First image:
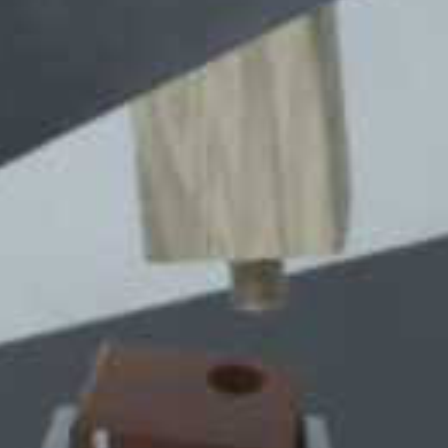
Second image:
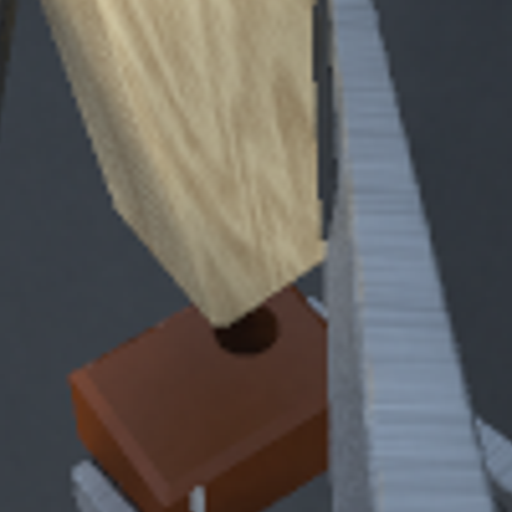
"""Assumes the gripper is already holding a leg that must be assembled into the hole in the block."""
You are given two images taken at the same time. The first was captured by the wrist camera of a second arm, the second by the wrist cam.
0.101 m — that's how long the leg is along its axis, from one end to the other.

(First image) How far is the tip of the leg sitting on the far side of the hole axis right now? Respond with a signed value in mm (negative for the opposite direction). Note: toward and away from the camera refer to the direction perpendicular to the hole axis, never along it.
-2.4
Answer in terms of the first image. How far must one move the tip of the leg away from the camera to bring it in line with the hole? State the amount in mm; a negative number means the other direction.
2.4
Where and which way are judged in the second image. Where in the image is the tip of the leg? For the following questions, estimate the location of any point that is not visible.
[270, 258]
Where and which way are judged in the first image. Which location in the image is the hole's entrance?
[236, 379]
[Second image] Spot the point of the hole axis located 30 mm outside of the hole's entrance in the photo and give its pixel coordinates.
[239, 173]
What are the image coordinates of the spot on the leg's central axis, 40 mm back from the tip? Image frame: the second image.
[188, 30]
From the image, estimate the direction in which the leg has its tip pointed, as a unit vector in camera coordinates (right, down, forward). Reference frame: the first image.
[0.09, 0.86, 0.50]
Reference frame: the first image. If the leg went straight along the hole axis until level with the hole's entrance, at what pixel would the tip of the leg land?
[252, 389]
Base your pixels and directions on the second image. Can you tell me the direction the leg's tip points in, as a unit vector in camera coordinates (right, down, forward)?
[0.23, 0.72, 0.65]
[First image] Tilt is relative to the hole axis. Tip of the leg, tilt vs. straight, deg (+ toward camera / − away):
7.1°
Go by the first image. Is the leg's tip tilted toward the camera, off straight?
Yes.
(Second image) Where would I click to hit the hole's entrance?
[246, 328]
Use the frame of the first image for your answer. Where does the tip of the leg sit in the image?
[260, 301]
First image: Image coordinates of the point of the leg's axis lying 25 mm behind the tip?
[243, 117]
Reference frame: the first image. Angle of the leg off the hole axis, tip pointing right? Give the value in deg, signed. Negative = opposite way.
9.5
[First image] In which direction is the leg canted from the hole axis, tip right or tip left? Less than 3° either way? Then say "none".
right
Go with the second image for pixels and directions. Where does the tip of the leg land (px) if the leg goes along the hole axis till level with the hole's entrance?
[272, 330]
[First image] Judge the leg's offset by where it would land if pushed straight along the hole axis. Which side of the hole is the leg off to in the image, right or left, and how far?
Right, 2.5 mm
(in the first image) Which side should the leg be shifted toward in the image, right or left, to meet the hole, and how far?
Left, 2.5 mm
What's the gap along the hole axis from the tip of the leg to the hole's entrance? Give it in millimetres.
14.7 mm
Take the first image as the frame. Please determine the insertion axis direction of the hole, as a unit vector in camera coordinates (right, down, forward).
[-0.07, 0.79, 0.60]
